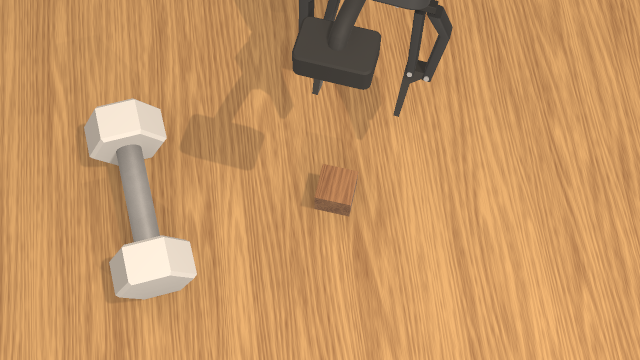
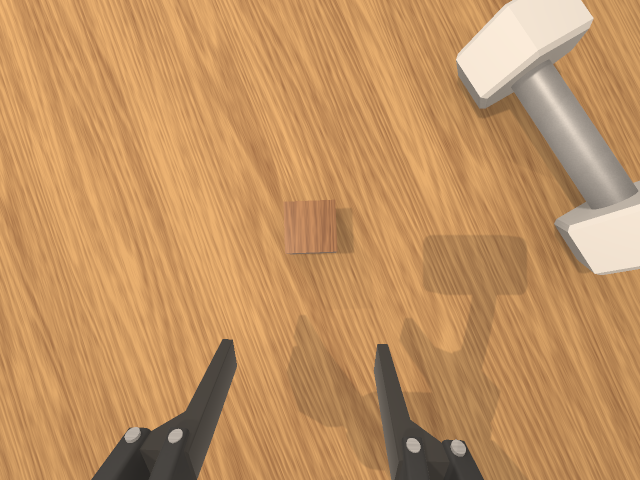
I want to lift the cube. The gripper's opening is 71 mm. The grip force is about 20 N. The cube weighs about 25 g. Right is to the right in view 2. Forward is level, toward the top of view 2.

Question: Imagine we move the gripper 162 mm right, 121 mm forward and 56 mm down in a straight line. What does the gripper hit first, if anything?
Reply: The dumbbell
